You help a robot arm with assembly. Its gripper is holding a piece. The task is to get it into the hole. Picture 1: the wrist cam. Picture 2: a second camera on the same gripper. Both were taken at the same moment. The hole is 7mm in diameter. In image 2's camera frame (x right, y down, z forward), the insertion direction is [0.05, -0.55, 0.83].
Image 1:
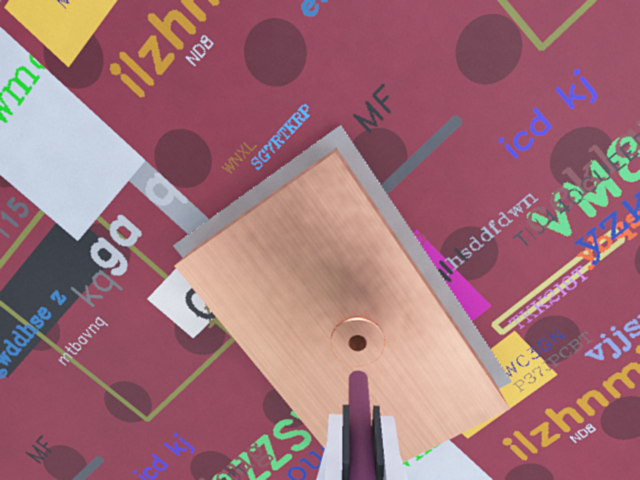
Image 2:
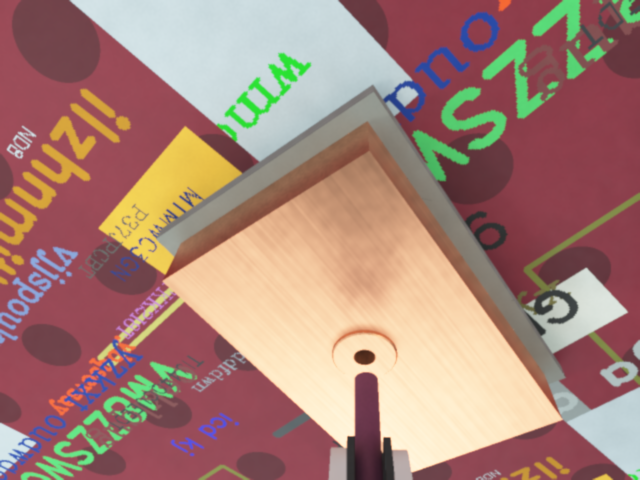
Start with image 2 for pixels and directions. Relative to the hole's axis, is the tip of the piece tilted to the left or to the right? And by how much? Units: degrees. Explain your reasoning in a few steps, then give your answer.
Tip at [366, 380]
20 mm back along its center line: [367, 441]
If it were straight, that would be at [367, 441]
The difference has a component of 0.0 px to the left
At about 3.95 px/mm, that's 0.0 / 3.95 = 0.0 mm
Its rear end leans asin(0.0 / 20) = 0° that way
Answer: 0°
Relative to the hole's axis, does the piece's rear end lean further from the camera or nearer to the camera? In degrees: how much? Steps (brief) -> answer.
If it were straight, the piece would be seen about 49° from end-on
It's seen about 49° from end-on
Its rear end leans 49 - 49 = 0°
Answer: 0°
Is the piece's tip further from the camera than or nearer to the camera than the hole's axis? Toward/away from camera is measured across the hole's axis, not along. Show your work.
Image 2: tip at [366, 380], hole at [364, 357]
Image 1: tip at [358, 378], hole at [357, 343]
Let g be the gap along the axis, d the offset away from image 2's camera, and s the offset to the right in image 2
s ≈ 0.3 mm
In image 2 it looks 6.3 mm out along the axis: 0.72 g + 0.69 d = 6.3
In image 1 it looks 12.1 mm out along the axis: 0.5 g - 0.87 d - 0.02 s = 12.1
Solving: g = 14.2 mm, d = -5.7 mm
Answer: Nearer
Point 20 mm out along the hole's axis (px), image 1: [359, 374]
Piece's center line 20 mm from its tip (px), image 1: [359, 417]
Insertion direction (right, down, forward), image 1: [0.06, -0.29, 0.96]
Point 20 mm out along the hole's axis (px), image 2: [365, 409]
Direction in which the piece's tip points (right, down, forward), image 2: [0.05, -0.55, 0.83]
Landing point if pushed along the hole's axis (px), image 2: [365, 344]
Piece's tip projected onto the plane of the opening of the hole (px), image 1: [357, 356]
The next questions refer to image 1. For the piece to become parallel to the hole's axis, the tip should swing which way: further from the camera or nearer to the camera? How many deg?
0°
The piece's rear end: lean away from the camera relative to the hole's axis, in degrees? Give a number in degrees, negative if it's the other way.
0
